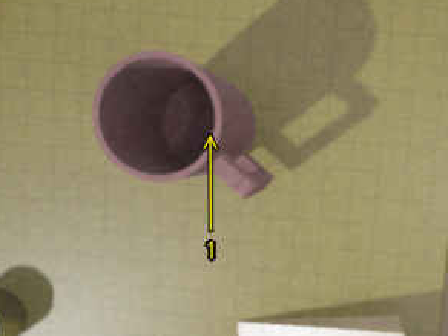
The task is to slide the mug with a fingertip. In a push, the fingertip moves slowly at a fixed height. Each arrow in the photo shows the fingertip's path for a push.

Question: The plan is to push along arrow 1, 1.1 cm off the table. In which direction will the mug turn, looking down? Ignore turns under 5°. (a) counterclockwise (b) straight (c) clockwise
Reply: b
